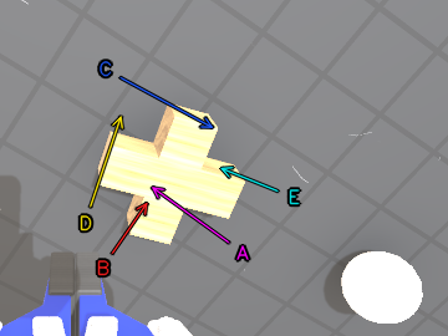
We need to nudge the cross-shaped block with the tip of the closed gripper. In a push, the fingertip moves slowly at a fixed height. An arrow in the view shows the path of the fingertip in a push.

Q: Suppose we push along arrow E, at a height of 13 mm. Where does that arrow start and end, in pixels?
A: From (277, 191) to (221, 168)

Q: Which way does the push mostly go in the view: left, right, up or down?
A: left

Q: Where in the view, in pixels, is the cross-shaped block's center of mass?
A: (169, 174)

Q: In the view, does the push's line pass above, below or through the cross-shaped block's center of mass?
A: Above it

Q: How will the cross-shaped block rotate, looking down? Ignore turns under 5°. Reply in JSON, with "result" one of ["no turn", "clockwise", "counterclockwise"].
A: {"result": "counterclockwise"}
